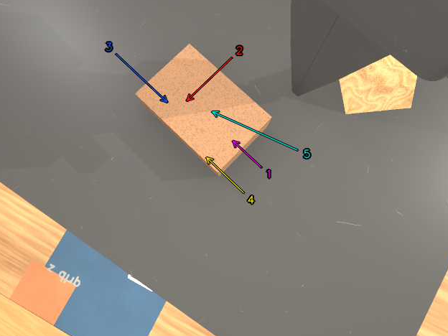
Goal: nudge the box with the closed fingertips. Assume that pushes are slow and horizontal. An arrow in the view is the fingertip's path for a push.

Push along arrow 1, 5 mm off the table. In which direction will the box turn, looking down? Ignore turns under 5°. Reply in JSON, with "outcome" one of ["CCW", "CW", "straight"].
{"outcome": "straight"}
